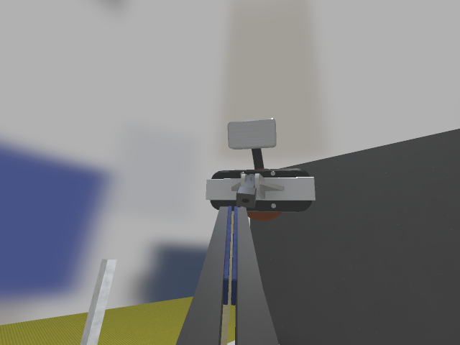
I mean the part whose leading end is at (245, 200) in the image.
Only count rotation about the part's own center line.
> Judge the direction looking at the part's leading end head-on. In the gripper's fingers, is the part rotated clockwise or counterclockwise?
clockwise
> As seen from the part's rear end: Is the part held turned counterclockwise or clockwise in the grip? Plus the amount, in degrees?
counterclockwise, 7°
